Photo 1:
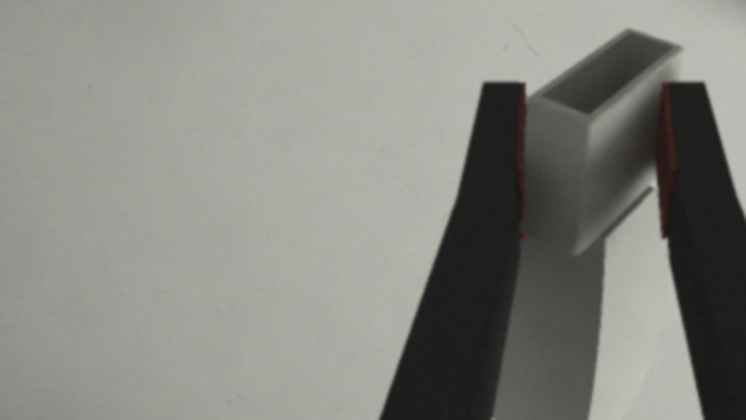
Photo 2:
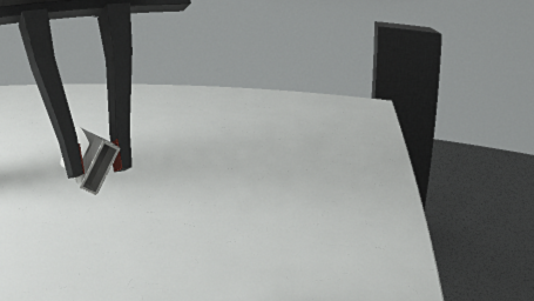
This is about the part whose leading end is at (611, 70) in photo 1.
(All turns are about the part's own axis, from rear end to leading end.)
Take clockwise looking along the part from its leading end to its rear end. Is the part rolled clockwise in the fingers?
yes
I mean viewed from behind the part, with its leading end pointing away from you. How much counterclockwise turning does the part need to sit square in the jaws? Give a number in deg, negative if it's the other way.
-32
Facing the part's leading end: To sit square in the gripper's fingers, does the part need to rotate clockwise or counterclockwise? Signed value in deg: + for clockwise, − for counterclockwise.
-32
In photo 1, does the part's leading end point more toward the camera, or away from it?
toward
